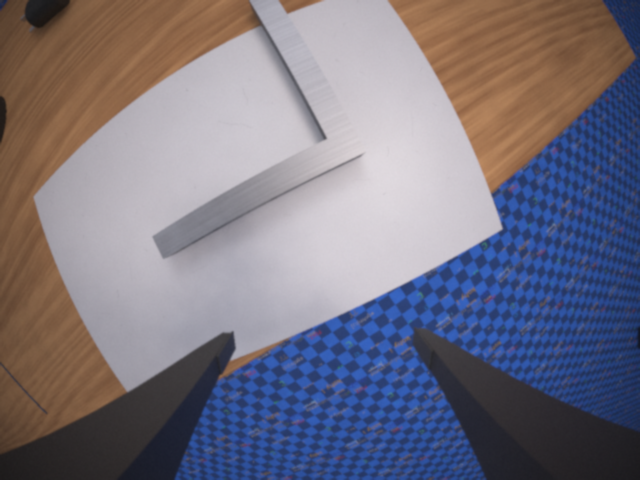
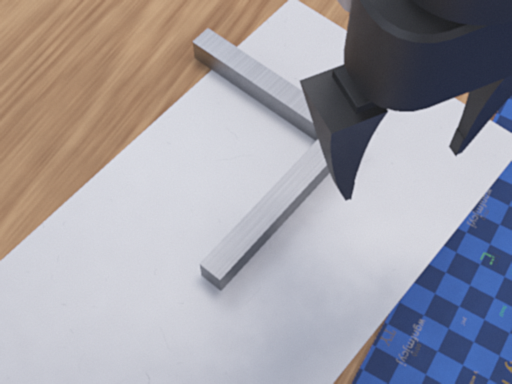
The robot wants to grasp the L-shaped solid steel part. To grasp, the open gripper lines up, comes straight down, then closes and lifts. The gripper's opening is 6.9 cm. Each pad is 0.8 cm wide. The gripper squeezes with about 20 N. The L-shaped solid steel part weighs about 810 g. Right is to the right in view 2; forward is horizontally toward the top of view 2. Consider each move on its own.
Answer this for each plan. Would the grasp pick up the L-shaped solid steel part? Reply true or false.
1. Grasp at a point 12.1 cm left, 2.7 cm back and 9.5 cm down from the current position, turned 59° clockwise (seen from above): false
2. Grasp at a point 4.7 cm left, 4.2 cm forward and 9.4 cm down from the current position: false
